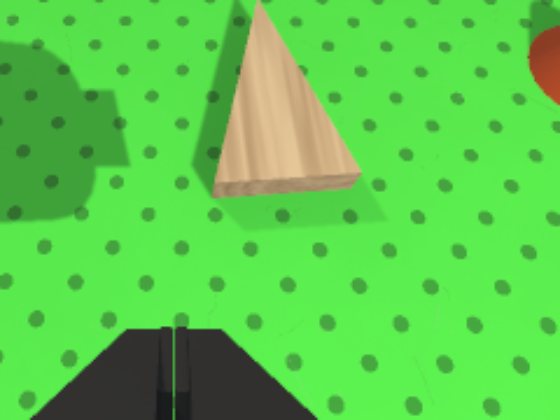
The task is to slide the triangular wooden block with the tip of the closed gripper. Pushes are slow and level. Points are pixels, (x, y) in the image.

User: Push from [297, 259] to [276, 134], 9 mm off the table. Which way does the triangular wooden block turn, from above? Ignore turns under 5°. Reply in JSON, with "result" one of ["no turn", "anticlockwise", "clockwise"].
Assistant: {"result": "no turn"}
